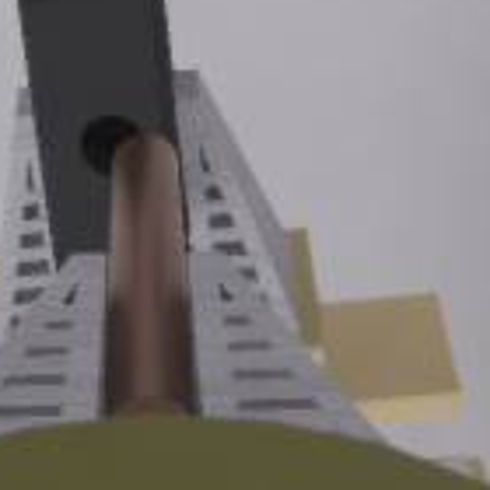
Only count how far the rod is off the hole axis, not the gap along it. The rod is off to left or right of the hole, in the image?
Right

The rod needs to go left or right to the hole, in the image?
Left

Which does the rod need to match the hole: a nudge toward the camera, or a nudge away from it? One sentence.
It needs a nudge away from the camera.

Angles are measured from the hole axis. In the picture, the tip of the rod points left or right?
left
